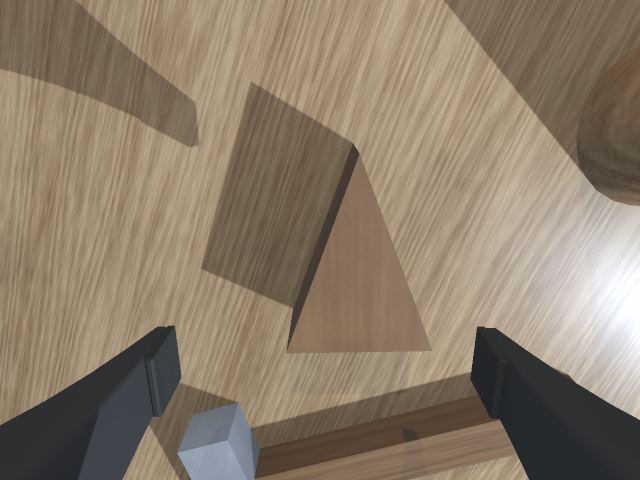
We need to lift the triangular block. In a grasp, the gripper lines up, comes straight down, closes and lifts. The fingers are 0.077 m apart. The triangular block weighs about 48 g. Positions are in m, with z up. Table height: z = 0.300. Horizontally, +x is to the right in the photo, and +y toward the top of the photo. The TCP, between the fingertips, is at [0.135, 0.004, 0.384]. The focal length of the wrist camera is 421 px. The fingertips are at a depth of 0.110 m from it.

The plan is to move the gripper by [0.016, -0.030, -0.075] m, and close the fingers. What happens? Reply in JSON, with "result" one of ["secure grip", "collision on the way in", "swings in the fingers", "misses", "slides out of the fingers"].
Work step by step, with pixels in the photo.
Open fingertips: [276, 315] and [446, 316]
Their height above the table: 0.009 m
Way in: clear.
The fingers overlap it by 0.028 m from their tips.
Width at the pads: 0.056 m
Once gripped, the pads press on it head-on.
Weight: about 48 g
Center of mass: [355, 273], 0.024 m horizontally from the middle of where it's gripped
The pads can hold that.
Answer: {"result": "secure grip"}

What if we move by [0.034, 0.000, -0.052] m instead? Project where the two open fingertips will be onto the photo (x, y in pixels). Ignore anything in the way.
[314, 274] and [518, 274]

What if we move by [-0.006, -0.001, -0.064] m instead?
[216, 265] and [404, 265]

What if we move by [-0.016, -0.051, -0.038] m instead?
[185, 409] and [384, 410]
